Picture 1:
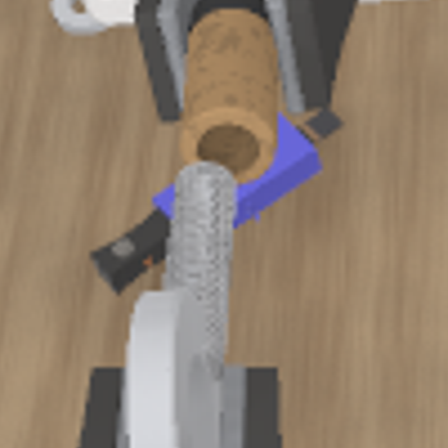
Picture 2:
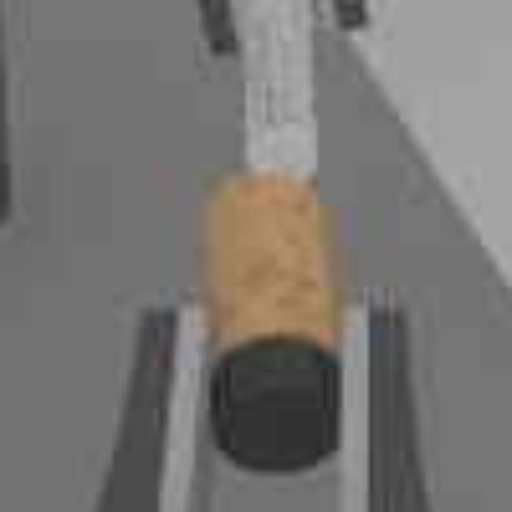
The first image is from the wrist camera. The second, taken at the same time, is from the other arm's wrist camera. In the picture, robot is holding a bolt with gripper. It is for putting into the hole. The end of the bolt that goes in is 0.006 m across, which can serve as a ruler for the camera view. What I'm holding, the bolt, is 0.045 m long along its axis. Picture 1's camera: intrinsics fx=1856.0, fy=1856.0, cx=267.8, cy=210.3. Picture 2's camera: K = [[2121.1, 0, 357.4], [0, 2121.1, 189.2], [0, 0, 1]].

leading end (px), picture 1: (205, 185)
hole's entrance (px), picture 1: (228, 149)
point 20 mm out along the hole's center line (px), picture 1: (222, 280)
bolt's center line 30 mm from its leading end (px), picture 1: (185, 409)
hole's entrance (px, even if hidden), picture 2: (262, 215)
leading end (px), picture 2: (282, 161)
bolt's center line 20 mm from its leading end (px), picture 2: (276, 26)
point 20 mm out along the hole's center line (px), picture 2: (251, 67)
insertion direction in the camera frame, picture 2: [0.08, 0.63, -0.77]
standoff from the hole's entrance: 6 mm
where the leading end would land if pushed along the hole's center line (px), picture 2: (286, 208)
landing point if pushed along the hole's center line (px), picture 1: (207, 148)
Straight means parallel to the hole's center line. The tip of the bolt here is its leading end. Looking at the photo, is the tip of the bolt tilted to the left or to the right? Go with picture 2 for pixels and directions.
To the left.
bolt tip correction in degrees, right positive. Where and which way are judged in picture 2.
1.6
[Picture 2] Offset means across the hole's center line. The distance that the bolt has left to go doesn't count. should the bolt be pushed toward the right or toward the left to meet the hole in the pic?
toward the left
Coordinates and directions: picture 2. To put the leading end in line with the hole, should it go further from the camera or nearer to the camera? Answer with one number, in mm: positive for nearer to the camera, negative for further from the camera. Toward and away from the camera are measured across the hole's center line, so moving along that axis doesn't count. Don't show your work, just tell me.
0
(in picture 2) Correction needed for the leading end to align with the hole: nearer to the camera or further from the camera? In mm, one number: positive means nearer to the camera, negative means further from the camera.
0
